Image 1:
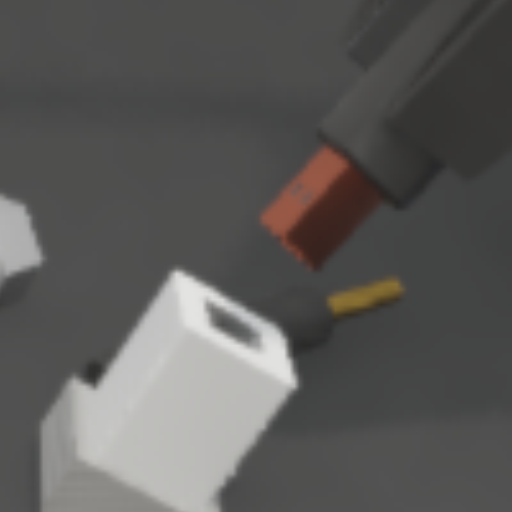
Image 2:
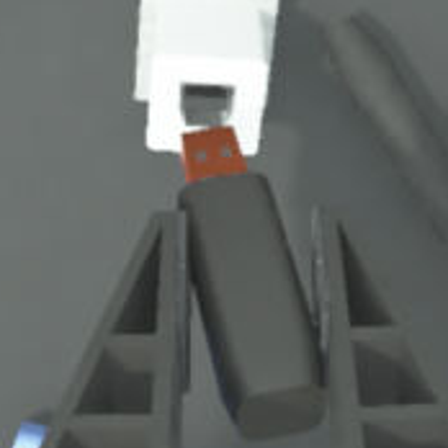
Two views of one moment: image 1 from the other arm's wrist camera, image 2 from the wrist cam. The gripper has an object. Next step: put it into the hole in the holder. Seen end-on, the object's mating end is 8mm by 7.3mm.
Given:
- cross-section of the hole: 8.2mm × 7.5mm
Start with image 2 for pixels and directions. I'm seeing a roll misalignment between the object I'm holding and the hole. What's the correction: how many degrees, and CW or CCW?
7° CW

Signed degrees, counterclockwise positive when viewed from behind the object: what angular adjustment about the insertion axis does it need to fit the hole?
-7

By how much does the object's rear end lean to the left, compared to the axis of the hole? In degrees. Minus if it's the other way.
-11

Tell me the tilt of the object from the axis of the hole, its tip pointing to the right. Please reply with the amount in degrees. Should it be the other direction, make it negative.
-11

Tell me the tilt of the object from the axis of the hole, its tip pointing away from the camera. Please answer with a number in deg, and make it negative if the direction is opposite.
-13

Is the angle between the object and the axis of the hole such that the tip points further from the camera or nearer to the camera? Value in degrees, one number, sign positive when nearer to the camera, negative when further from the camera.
+13
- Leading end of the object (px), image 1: [288, 248]
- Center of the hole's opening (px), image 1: [234, 327]
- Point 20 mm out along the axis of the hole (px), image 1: [327, 194]
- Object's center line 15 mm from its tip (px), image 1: [375, 153]
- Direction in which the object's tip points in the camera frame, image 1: [-0.67, 0.71, 0.21]
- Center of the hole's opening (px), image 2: [206, 106]
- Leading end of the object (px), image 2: [206, 145]
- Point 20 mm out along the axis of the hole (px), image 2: [206, 174]
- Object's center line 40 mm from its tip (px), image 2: [267, 361]
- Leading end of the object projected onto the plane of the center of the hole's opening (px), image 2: [206, 105]
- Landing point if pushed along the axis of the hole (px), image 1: [233, 327]

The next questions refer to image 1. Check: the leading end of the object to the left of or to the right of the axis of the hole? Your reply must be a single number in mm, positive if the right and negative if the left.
-0.1
